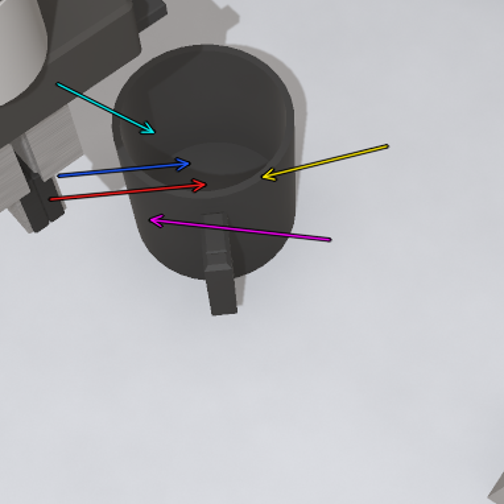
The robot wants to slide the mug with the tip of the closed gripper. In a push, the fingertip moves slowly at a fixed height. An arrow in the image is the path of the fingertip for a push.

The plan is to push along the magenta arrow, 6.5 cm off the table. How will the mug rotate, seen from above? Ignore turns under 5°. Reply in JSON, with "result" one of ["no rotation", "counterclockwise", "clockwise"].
{"result": "clockwise"}
